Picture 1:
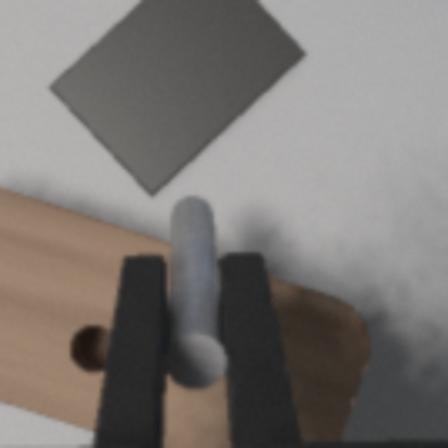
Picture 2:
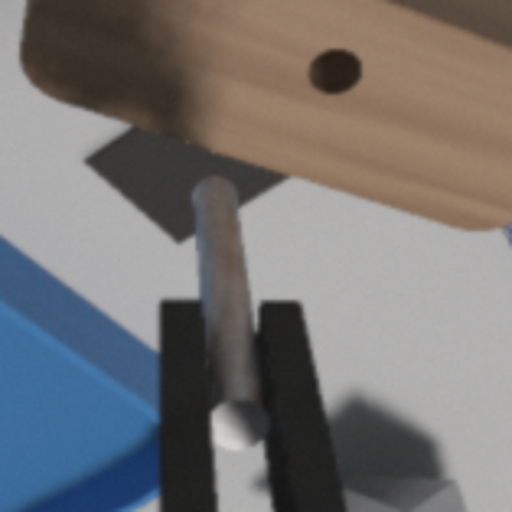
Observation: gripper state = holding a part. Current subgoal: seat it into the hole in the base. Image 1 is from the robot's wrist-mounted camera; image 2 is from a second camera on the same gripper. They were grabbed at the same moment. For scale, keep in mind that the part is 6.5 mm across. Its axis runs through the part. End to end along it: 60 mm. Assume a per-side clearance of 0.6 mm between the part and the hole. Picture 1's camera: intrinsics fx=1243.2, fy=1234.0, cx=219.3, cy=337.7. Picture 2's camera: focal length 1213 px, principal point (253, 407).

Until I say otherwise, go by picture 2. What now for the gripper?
Swing the part's rear end 3 deg left and 18 deg to the far side, pivoting on its tip. Shift the part 18.4 mm right and 17.6 mm to the near side. Then push it straight in.
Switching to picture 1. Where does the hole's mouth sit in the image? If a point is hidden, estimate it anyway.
(94, 349)
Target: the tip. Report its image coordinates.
(192, 216)
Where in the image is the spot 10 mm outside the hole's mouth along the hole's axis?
(89, 351)
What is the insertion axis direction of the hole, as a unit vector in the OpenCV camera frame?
[-0.03, -0.03, 1.00]
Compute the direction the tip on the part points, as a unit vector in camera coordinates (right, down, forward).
[-0.03, -0.35, 0.94]
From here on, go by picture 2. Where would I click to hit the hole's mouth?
(335, 72)
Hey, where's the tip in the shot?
(214, 197)
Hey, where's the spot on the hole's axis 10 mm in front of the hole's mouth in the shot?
(340, 118)
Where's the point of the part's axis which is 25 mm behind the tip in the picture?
(222, 273)
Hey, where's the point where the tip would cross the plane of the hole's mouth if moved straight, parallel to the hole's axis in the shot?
(214, 179)
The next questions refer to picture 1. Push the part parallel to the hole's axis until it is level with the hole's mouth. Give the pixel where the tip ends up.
(192, 217)
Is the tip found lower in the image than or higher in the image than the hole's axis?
higher
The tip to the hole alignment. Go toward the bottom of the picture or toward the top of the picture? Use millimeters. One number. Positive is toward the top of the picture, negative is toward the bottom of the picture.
-20.4
